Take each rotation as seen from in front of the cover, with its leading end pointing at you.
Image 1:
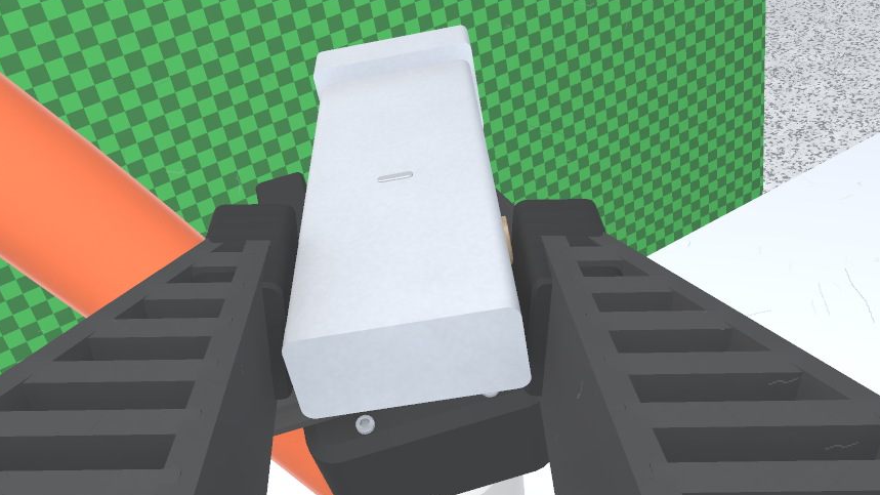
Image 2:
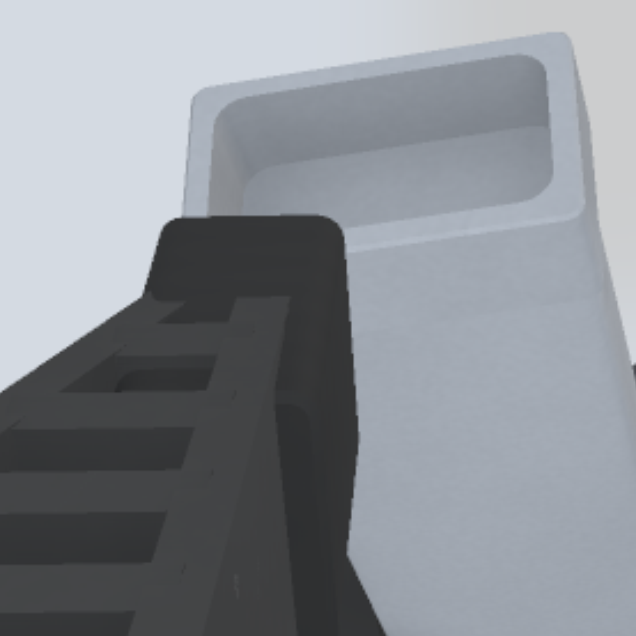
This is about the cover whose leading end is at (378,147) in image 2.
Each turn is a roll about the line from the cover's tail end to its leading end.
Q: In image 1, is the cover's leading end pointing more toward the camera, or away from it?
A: away

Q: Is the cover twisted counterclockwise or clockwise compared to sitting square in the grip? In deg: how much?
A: clockwise, 10 degrees
